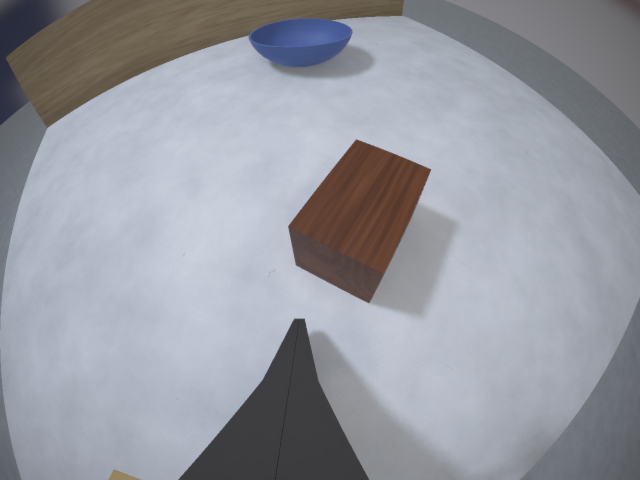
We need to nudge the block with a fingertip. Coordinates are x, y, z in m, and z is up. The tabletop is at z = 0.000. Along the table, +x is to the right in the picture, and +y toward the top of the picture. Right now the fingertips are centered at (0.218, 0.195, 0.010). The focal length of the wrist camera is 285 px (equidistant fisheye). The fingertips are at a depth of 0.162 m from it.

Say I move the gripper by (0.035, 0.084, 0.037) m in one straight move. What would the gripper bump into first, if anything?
The block

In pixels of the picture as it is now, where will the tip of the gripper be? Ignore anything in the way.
(356, 176)

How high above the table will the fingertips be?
0.047 m

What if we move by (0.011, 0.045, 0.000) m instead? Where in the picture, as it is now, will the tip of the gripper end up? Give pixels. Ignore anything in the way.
(319, 260)

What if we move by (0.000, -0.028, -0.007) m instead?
(300, 375)

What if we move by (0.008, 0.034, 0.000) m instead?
(315, 276)

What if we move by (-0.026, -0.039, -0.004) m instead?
(255, 391)
